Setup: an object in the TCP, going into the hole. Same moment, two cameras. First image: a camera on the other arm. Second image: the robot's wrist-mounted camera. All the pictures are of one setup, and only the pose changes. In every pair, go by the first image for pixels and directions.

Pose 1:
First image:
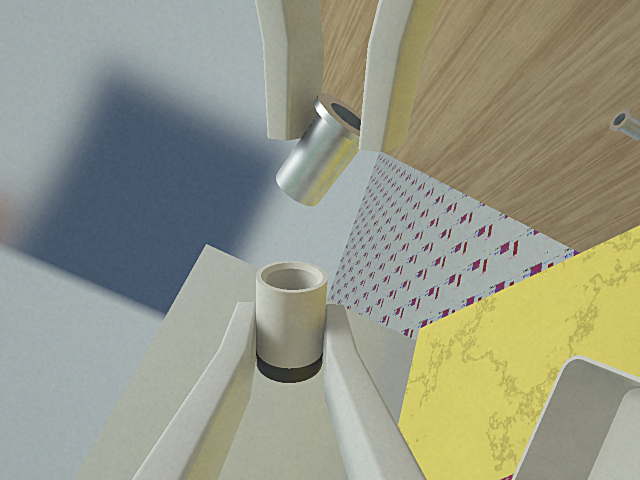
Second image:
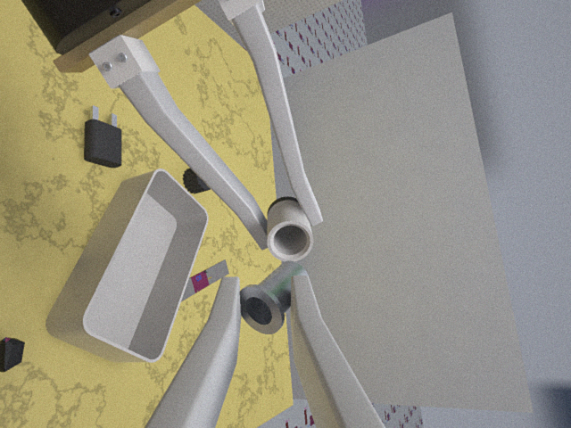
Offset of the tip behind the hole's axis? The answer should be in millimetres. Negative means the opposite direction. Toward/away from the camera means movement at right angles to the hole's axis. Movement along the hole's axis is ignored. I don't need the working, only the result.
2
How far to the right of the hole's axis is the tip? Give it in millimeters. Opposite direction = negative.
1
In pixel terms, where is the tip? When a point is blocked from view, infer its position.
(297, 188)
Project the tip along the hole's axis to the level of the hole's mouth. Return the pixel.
(295, 273)

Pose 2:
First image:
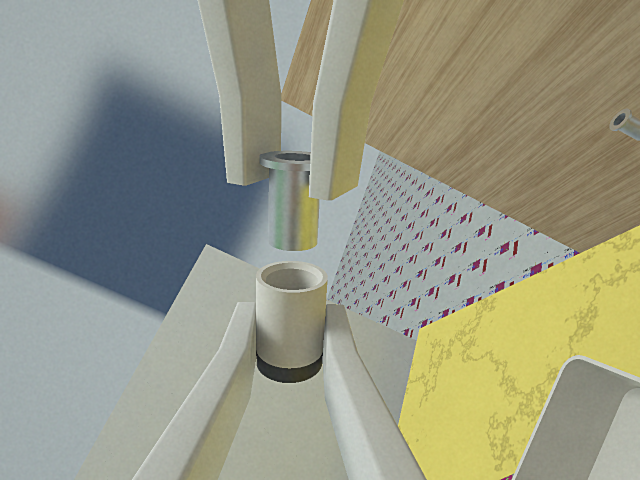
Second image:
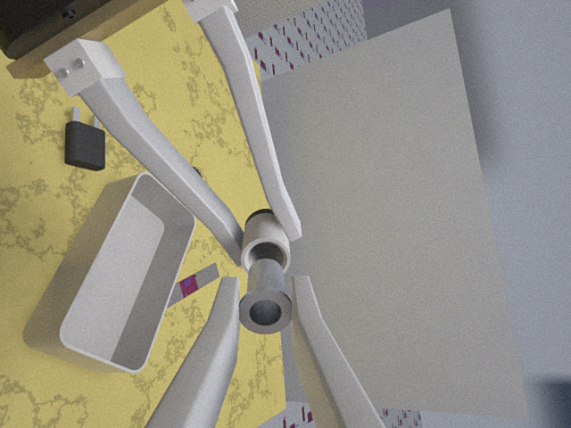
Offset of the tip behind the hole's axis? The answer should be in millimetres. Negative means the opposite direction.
0
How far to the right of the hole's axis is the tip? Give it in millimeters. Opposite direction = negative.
0
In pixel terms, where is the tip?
(293, 241)
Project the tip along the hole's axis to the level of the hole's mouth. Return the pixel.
(292, 275)

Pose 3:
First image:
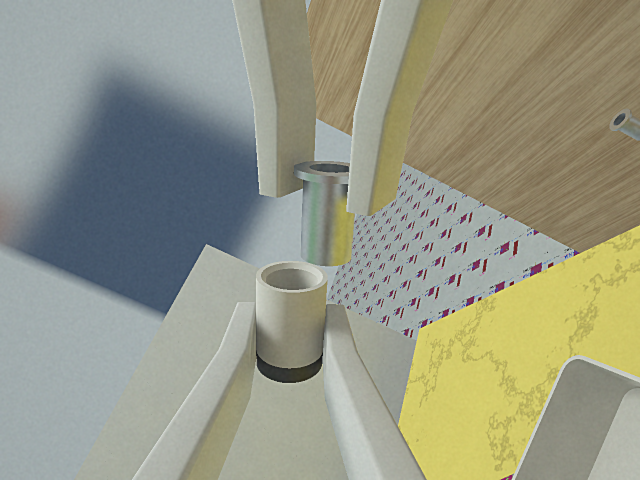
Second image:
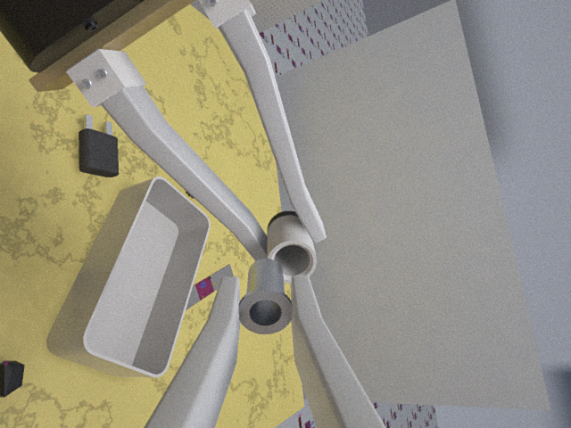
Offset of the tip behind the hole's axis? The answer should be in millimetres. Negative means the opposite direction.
-7
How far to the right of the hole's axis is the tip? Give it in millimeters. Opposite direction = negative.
10
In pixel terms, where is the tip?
(325, 255)
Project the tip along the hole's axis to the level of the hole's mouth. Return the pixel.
(324, 286)

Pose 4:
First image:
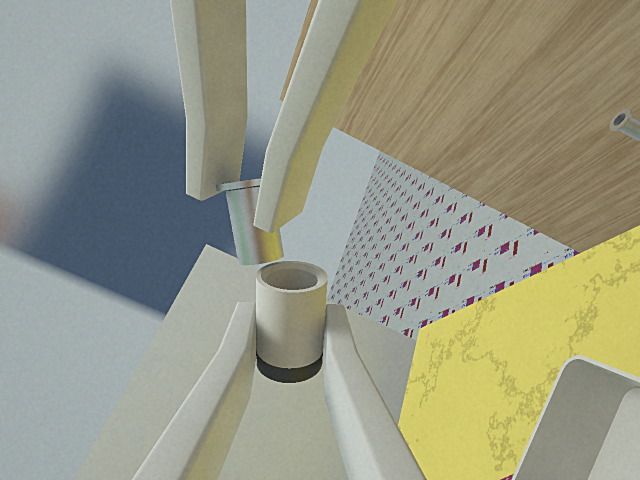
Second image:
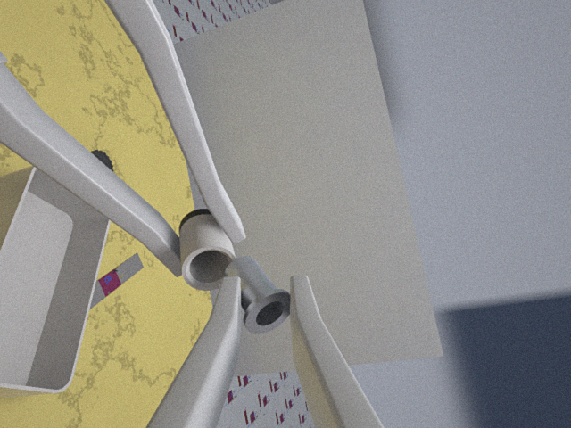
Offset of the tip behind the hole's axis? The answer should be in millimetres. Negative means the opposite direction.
8
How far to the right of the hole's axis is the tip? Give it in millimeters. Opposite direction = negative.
-10
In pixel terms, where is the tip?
(261, 259)
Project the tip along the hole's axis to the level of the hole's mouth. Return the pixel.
(261, 265)

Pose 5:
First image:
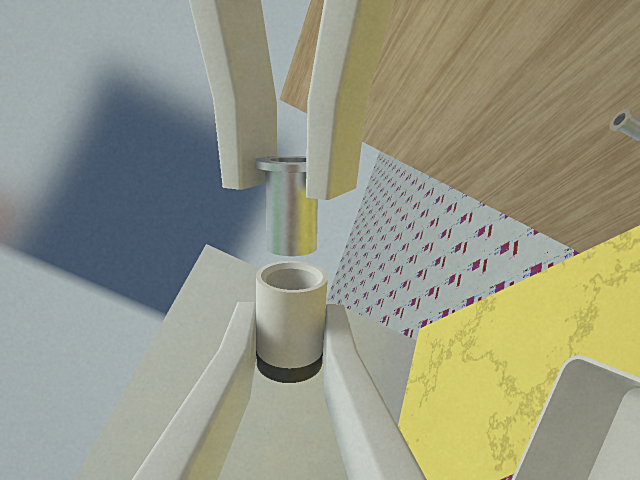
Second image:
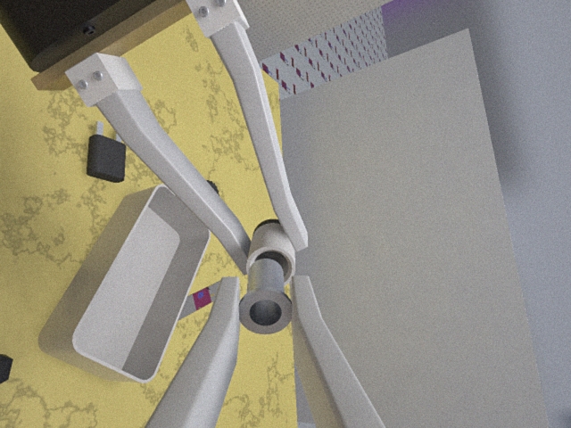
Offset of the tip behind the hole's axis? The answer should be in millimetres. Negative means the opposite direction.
-4
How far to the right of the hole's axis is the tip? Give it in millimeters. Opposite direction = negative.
0
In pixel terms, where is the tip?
(291, 247)
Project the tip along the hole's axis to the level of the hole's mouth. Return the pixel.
(290, 281)

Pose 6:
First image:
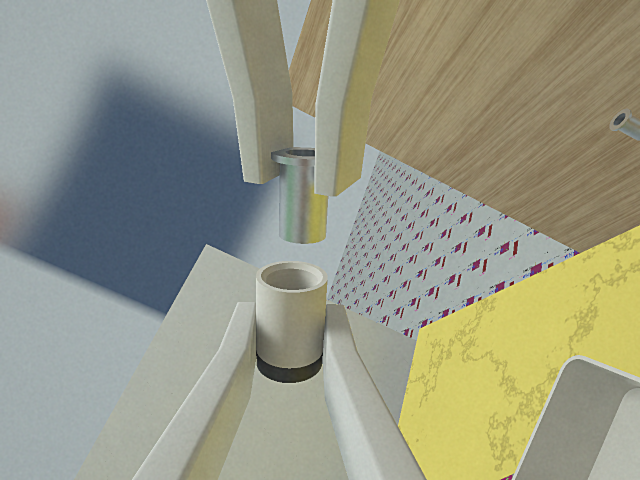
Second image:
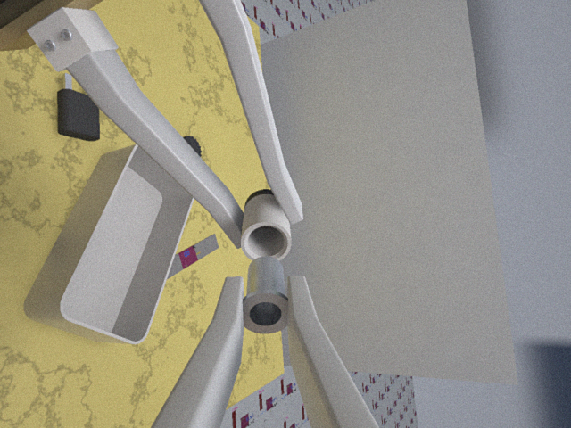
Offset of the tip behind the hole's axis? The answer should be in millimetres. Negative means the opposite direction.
5
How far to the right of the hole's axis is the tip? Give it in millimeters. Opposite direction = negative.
3
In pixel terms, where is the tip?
(302, 235)
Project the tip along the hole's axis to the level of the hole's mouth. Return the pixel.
(301, 268)
